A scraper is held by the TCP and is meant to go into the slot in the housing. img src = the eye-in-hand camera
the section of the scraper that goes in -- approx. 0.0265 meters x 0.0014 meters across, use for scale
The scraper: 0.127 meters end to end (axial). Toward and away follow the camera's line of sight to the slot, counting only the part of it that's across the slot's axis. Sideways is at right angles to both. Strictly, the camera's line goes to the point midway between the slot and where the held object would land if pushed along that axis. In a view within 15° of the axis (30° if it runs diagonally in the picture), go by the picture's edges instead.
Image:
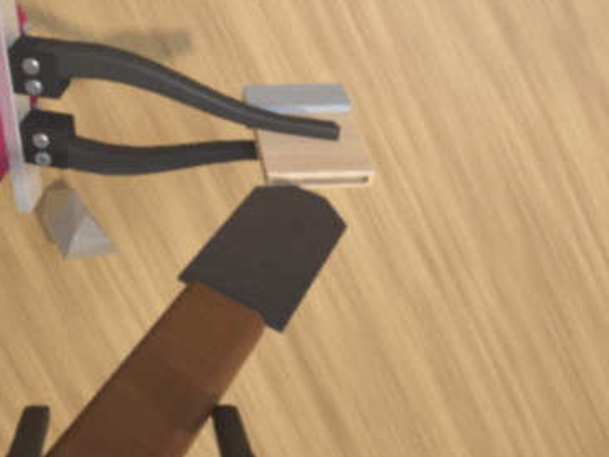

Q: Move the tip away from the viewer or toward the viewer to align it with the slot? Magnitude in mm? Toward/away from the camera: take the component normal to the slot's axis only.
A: 5.3 mm away
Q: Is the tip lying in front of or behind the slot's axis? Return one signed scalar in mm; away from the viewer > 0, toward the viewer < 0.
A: -5.3
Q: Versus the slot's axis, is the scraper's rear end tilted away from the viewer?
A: No
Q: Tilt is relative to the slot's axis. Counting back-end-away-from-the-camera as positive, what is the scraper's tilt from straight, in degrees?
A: -17 degrees
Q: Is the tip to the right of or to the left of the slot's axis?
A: Left
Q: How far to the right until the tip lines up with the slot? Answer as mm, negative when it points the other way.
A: +3.5
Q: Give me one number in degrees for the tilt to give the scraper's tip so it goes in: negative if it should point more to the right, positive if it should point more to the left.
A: +30°
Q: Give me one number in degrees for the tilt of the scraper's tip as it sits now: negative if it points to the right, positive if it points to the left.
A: -30°
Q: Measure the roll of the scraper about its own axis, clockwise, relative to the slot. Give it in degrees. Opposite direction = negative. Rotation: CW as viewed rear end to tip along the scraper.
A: +5
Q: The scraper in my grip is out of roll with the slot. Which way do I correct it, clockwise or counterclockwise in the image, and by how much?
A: Counterclockwise, by 5°.
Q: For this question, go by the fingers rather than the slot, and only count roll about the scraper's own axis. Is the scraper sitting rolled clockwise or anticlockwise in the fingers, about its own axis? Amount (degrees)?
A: 4° clockwise
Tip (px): (310, 192)
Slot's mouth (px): (320, 181)
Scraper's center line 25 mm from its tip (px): (273, 242)
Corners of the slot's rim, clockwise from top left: (273, 179), (368, 176), (367, 183), (272, 186)
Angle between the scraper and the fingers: 43°
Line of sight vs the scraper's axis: 39°
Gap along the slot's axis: 9.0 mm
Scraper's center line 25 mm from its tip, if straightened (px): (331, 258)
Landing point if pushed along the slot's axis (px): (304, 171)
